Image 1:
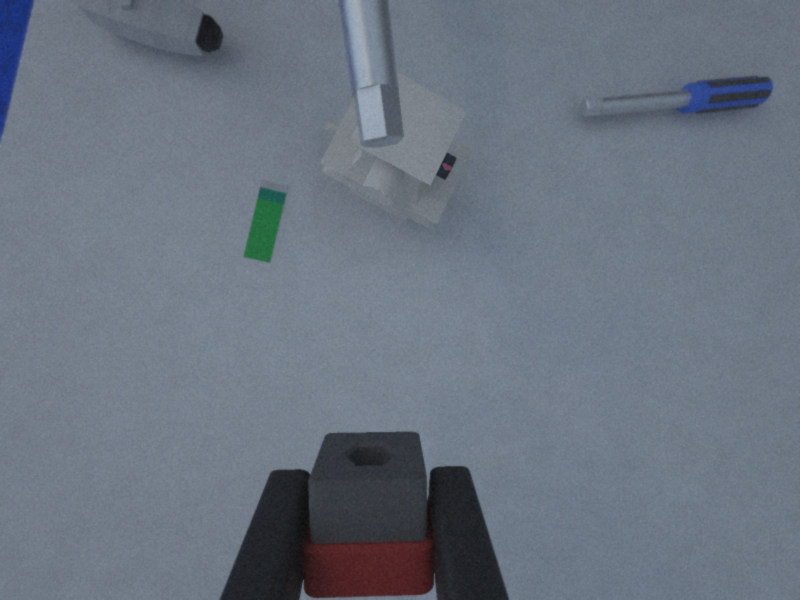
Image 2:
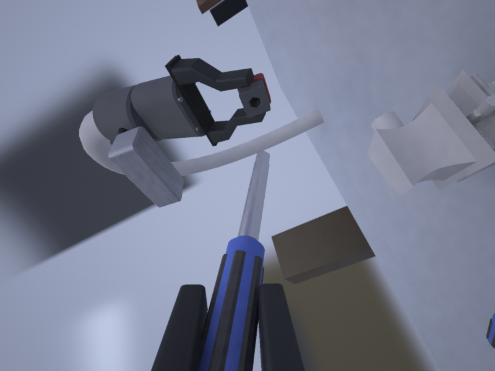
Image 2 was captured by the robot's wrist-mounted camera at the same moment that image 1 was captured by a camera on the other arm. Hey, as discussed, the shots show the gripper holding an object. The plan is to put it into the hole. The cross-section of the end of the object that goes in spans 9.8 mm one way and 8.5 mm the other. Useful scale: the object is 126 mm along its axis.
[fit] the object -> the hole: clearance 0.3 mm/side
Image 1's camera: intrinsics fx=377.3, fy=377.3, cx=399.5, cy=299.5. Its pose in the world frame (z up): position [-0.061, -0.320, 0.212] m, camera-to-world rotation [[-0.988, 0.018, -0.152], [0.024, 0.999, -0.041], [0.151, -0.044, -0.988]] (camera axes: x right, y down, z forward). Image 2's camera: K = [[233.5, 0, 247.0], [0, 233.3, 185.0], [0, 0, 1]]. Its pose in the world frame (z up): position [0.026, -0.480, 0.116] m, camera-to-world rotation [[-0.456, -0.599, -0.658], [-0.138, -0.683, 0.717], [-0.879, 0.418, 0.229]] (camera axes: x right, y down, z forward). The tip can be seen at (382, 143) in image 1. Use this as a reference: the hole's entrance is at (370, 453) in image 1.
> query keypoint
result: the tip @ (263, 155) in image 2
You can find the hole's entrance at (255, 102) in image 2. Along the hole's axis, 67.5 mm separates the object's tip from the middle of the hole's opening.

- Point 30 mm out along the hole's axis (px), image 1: (368, 320)
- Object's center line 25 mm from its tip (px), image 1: (364, 9)
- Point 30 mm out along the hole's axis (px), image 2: (256, 122)
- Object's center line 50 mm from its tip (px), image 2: (252, 212)
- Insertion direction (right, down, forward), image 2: [-0.02, -0.73, 0.68]
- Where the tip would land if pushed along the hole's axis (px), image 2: (258, 105)
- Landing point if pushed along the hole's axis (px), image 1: (384, 448)
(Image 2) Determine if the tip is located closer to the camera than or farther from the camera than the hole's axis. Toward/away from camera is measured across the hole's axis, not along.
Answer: Farther
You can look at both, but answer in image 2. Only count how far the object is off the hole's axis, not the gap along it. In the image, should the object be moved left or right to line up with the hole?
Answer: Left
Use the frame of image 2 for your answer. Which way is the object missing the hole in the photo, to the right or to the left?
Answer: It's missing it to the right.
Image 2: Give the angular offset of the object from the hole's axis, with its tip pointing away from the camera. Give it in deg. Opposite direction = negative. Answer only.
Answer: 6
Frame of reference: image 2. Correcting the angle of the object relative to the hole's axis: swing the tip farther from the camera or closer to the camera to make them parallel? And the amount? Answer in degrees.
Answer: Closer, 6 deg
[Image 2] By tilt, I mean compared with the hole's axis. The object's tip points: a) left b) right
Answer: b
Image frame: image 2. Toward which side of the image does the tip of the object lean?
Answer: Right
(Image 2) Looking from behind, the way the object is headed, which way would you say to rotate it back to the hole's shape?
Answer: Counterclockwise.
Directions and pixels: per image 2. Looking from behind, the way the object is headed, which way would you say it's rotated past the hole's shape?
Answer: Clockwise.
